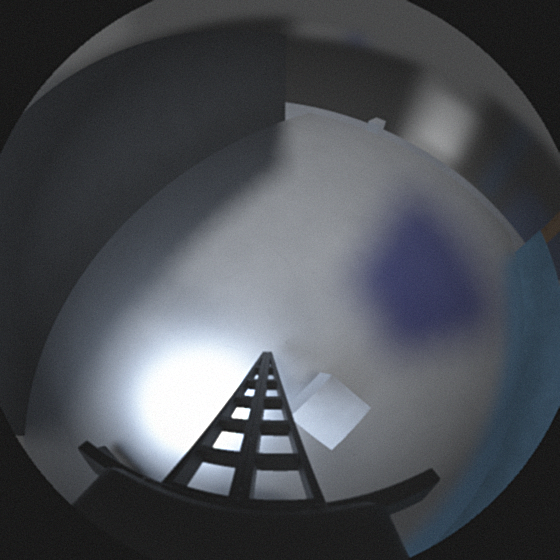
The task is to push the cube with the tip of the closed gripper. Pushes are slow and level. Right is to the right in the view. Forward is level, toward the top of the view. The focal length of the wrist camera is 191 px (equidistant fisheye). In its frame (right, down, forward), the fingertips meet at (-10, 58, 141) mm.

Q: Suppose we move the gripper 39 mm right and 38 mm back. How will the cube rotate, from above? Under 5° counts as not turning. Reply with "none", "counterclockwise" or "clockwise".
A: none

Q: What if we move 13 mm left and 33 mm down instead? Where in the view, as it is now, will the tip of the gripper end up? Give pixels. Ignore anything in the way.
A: (256, 356)

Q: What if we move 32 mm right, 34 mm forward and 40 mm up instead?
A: (315, 297)

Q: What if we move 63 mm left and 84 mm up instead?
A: (123, 328)

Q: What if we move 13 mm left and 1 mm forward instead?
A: (251, 353)
